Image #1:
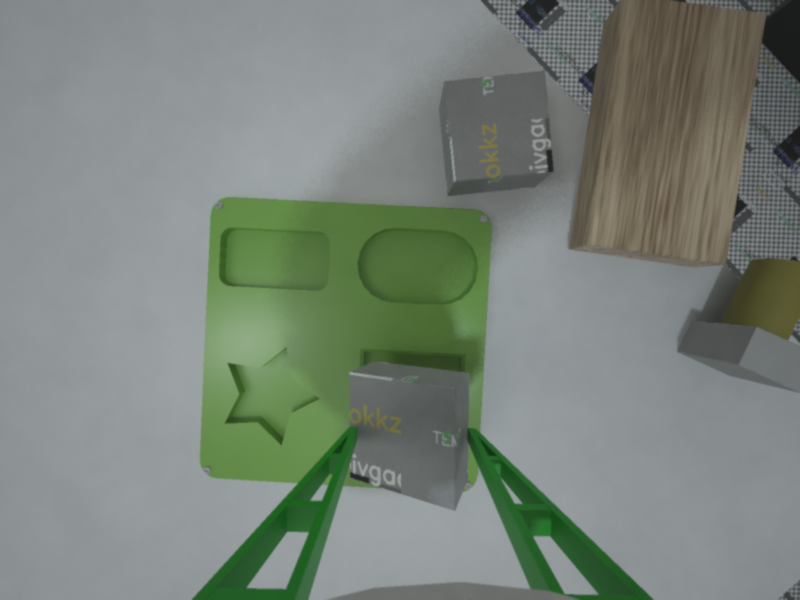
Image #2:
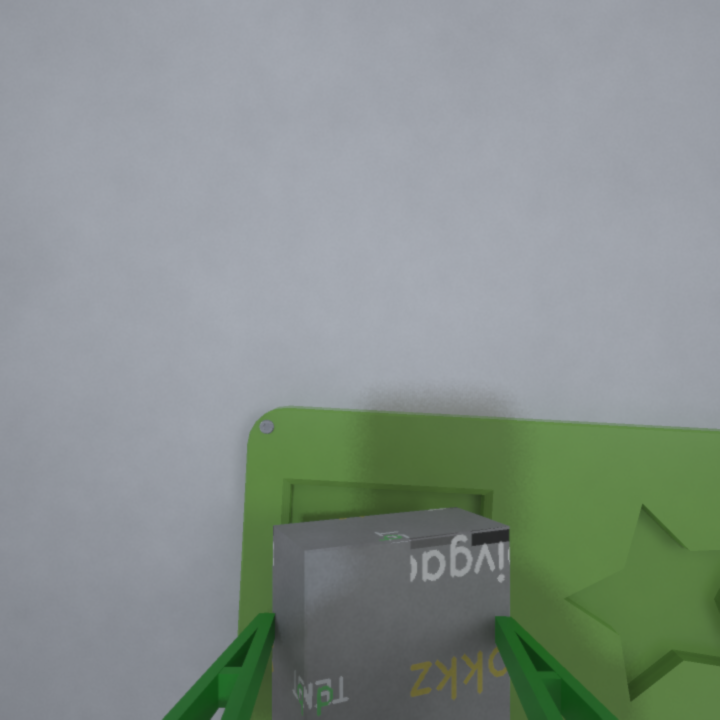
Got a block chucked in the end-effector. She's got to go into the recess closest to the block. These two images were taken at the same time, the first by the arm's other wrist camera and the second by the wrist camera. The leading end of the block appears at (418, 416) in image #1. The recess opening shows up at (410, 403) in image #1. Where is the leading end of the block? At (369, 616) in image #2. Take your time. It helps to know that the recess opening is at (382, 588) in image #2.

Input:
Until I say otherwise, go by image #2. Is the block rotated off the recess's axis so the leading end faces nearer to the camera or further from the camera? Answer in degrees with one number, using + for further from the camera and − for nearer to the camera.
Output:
0.9

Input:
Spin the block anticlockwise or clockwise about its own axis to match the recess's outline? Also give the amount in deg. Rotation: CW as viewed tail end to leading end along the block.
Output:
clockwise, 2.5 degrees

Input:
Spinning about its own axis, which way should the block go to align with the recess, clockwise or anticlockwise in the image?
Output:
It should go clockwise.

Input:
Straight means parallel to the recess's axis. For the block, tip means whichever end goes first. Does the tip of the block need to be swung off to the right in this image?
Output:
Yes.

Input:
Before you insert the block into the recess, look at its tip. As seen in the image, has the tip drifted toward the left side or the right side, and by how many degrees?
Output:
The left side, 24.6 degrees

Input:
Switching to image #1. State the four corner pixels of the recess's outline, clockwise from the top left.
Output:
(363, 352), (462, 357), (456, 455), (358, 449)

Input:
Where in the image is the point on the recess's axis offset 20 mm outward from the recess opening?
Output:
(411, 417)

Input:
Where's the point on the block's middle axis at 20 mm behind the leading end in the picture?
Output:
(401, 433)

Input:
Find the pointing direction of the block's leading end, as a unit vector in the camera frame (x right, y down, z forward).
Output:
[0.43, -0.04, 0.90]

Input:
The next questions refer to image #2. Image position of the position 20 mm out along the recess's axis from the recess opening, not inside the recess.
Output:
(384, 618)

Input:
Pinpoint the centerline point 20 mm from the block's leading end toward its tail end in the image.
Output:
(407, 648)

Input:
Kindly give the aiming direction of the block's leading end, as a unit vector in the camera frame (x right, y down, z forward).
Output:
[-0.41, 0.02, 0.91]

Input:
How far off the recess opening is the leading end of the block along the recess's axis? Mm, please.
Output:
18.5 mm

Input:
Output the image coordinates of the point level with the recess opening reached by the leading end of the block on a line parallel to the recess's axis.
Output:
(369, 588)

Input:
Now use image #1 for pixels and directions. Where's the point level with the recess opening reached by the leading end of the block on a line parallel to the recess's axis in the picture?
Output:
(416, 403)
